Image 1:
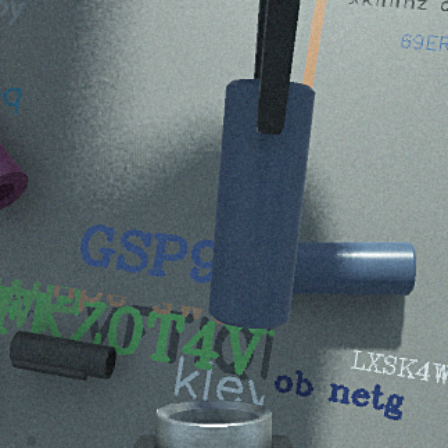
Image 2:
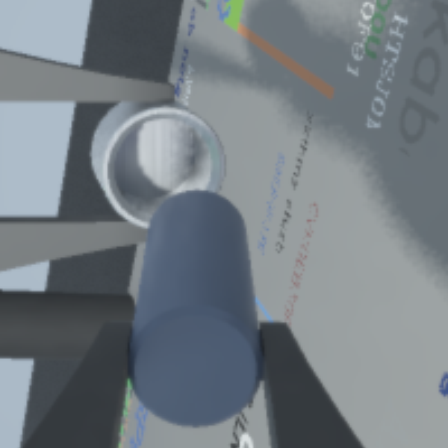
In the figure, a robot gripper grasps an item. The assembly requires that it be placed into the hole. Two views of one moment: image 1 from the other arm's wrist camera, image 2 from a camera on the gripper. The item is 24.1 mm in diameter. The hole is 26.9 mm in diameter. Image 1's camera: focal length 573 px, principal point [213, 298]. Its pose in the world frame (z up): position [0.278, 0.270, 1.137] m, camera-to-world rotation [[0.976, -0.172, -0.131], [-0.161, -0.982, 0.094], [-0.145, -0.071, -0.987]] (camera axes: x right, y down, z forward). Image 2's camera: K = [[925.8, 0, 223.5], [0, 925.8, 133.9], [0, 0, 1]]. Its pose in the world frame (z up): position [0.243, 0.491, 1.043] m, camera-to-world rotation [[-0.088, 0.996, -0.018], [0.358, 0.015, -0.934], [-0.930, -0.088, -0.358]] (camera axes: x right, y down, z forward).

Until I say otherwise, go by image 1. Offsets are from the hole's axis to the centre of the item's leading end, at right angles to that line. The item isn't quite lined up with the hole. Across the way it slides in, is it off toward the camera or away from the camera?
away
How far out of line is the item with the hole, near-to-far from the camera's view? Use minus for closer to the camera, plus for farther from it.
+3 mm
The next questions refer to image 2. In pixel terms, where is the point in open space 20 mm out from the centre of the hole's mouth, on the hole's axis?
[180, 186]
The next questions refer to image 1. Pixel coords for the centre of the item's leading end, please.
[248, 317]
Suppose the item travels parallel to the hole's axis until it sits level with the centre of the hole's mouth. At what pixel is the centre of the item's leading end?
[248, 409]
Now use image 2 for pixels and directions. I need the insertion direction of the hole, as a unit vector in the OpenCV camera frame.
[-0.25, -0.18, 0.95]
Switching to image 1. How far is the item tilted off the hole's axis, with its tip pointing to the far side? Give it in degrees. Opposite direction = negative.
+13
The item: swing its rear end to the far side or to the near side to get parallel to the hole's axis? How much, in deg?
far side, 13 deg
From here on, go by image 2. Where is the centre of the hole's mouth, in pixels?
[164, 169]
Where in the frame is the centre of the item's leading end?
[197, 234]
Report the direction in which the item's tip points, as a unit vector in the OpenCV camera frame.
[-0.02, -0.26, 0.97]
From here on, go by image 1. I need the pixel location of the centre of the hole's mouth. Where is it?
[213, 411]
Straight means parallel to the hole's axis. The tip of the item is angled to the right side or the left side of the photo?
It is angled to the left side.
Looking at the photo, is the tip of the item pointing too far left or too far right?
It's pointing too far left.
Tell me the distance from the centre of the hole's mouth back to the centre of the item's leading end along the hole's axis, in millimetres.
27 mm
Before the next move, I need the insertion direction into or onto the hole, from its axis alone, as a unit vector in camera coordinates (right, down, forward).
[0.00, 1.00, 0.02]
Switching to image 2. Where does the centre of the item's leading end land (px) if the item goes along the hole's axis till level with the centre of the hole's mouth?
[174, 206]
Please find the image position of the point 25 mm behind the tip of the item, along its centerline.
[196, 276]
